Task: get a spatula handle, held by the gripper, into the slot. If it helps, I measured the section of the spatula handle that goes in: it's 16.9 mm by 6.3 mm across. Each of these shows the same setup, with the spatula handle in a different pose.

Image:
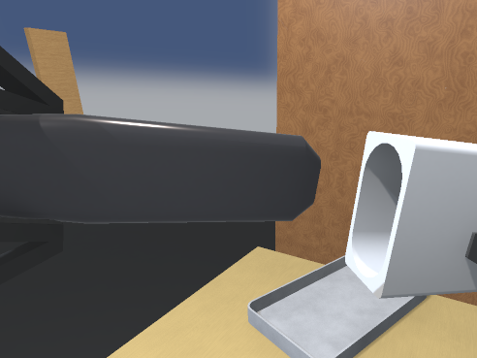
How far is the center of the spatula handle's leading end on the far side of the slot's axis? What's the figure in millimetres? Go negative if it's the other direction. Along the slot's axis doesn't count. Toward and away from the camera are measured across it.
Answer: +14

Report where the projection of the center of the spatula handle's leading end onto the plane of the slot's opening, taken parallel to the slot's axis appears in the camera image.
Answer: [339, 182]

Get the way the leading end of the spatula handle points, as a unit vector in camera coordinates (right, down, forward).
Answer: [0.91, -0.03, 0.41]

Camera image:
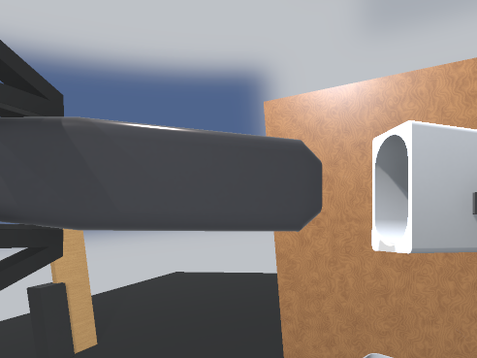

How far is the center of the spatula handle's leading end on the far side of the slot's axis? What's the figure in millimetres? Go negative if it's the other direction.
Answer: 0

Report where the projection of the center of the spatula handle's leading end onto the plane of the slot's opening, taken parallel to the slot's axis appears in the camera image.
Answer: [390, 190]

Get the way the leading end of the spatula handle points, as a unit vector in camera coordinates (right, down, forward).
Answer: [0.94, 0.00, 0.34]

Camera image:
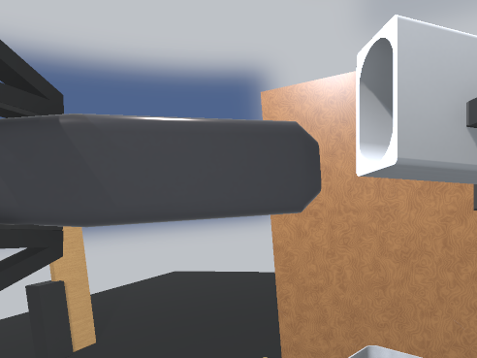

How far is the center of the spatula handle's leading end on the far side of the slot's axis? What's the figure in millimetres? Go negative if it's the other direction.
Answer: +2

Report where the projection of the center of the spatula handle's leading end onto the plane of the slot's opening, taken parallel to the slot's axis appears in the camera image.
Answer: [359, 170]

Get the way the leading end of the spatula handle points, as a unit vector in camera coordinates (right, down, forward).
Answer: [0.93, -0.08, 0.36]
